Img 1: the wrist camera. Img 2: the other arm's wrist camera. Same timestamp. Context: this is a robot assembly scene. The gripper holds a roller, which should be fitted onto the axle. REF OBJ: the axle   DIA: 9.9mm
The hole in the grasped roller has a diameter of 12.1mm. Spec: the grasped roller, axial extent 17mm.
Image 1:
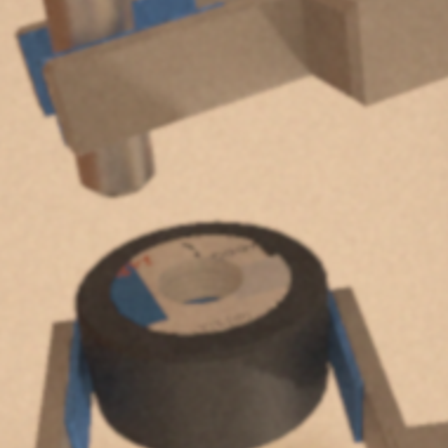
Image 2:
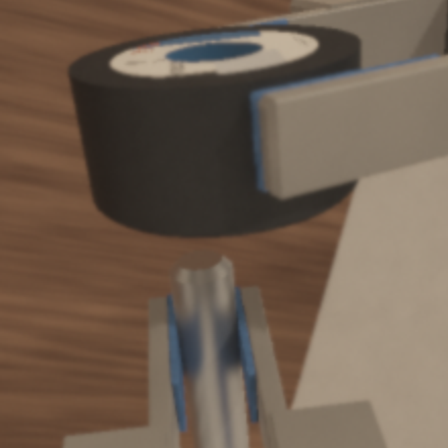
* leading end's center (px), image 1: (200, 279)
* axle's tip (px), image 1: (119, 185)
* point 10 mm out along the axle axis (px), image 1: (131, 252)
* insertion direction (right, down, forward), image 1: [-0.07, -0.81, -0.58]
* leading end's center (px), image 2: (225, 184)
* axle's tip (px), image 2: (199, 259)
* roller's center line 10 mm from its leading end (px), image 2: (218, 109)
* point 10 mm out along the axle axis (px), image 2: (192, 198)
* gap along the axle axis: 14.5 mm
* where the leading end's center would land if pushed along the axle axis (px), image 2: (234, 280)
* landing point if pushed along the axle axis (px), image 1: (188, 184)

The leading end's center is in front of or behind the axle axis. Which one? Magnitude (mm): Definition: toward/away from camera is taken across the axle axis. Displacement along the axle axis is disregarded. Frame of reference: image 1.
in front, 2.4 mm

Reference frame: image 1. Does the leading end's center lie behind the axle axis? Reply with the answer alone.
no

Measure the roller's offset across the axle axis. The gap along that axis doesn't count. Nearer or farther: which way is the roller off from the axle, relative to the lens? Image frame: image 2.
Nearer
